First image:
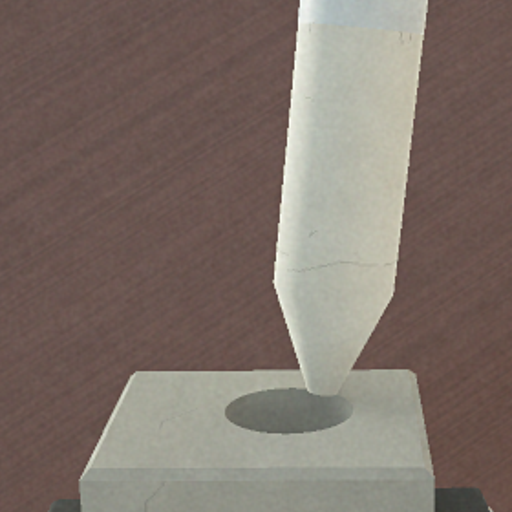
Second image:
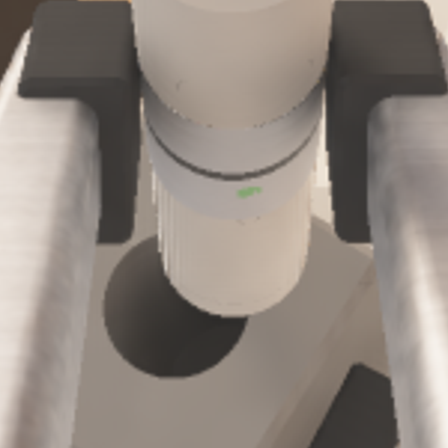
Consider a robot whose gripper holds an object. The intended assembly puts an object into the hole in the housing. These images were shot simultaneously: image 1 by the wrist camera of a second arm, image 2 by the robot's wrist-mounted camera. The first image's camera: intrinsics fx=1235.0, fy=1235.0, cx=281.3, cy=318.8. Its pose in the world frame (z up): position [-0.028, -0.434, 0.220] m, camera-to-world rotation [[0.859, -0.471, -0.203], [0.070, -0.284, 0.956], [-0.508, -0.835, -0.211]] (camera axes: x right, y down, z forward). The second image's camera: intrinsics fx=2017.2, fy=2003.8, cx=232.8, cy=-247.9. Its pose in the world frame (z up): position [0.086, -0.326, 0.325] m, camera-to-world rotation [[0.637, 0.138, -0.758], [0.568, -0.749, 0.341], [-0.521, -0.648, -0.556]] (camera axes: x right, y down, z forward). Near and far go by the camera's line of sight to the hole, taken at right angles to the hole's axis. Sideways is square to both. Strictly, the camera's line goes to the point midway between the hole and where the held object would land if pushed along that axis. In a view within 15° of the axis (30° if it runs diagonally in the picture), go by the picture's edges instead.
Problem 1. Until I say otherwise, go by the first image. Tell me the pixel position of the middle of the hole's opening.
(289, 409)
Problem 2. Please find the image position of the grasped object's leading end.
(322, 391)
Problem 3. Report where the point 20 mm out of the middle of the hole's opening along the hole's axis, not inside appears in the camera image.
(284, 238)
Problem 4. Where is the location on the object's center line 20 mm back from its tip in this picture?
(340, 223)
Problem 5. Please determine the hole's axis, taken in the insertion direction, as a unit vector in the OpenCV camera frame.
[0.02, 0.96, 0.28]
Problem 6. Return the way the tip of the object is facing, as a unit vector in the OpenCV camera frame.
[-0.10, 0.97, 0.21]
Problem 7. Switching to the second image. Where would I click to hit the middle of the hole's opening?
(176, 303)
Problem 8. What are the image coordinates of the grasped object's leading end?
(234, 279)
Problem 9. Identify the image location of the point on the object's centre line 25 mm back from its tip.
(233, 200)
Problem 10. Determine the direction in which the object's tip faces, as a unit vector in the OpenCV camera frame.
[0.00, 0.51, 0.86]
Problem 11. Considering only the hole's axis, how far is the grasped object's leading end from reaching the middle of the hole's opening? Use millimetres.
0.4 mm
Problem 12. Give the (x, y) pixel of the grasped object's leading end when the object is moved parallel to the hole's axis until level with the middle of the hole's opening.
(234, 280)
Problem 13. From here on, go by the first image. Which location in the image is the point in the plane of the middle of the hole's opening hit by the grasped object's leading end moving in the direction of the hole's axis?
(322, 394)
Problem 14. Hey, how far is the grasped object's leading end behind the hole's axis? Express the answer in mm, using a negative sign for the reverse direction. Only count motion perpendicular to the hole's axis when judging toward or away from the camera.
4.8
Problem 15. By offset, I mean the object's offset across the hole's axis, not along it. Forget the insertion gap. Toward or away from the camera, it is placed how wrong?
Too far away from the camera
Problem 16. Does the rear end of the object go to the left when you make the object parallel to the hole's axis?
yes
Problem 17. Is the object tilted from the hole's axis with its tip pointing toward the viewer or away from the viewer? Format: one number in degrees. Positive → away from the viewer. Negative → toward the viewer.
-5
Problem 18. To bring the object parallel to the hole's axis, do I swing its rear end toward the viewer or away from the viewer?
toward
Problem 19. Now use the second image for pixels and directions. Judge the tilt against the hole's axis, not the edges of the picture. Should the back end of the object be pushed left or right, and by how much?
Left, 7°
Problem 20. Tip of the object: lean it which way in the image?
Right
